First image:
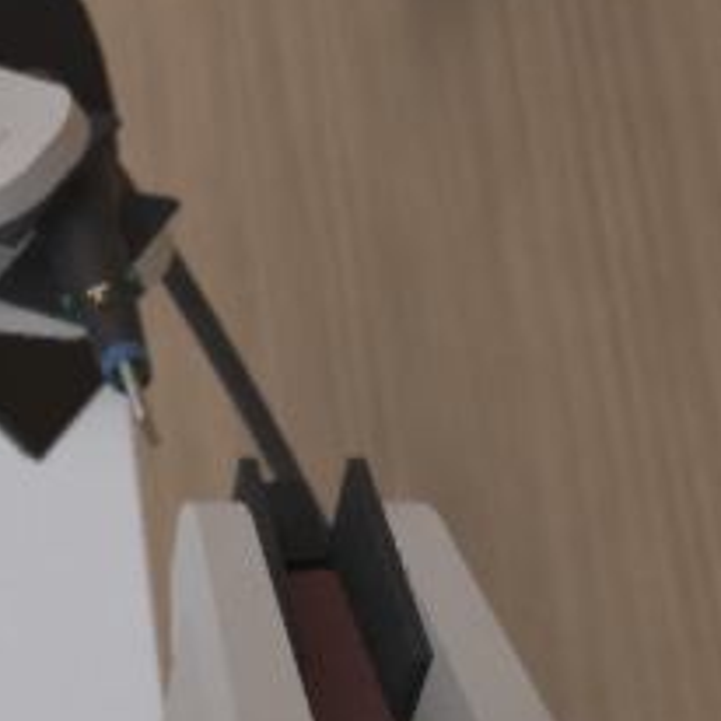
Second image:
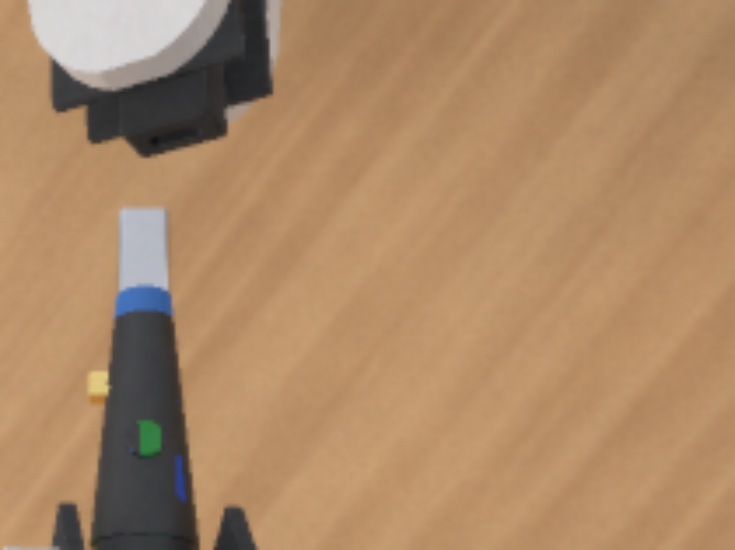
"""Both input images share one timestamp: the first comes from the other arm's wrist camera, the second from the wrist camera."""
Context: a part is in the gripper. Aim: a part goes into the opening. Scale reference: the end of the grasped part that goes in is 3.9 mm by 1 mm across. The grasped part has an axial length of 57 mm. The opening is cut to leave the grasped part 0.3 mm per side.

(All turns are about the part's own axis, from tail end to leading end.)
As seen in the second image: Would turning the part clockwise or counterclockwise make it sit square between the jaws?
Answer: clockwise

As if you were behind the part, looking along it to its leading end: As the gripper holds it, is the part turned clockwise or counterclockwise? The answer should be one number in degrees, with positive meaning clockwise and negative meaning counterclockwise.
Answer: -11
